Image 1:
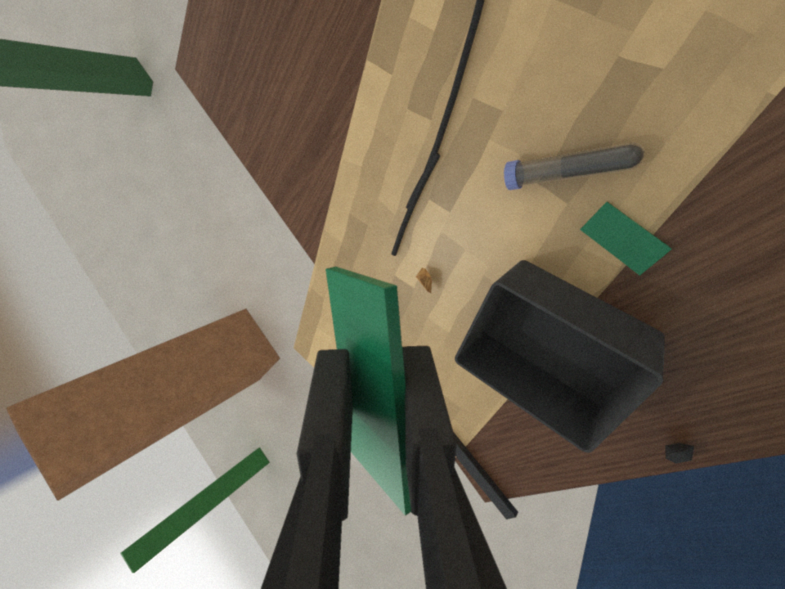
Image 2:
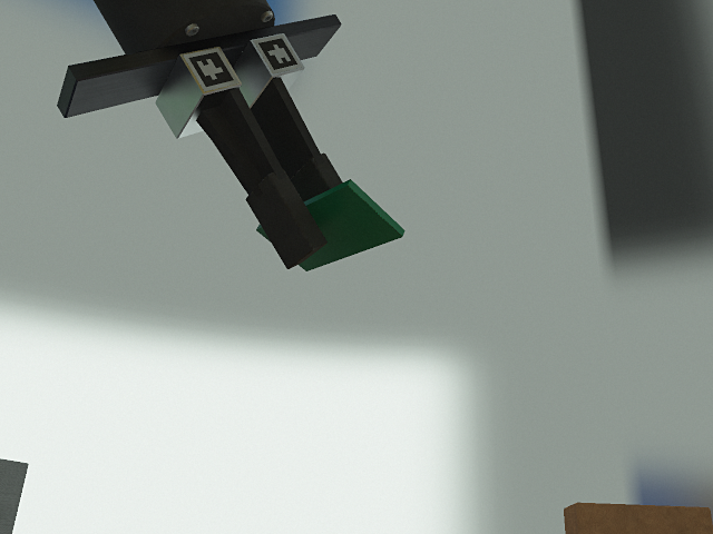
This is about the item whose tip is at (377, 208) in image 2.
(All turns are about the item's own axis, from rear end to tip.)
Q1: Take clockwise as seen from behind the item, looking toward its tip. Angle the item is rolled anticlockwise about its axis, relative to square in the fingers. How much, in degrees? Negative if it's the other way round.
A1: -30
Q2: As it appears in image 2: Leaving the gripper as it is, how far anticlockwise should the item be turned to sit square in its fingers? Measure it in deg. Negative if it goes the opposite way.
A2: -30
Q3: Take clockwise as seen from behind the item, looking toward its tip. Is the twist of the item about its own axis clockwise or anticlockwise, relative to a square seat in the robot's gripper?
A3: Clockwise
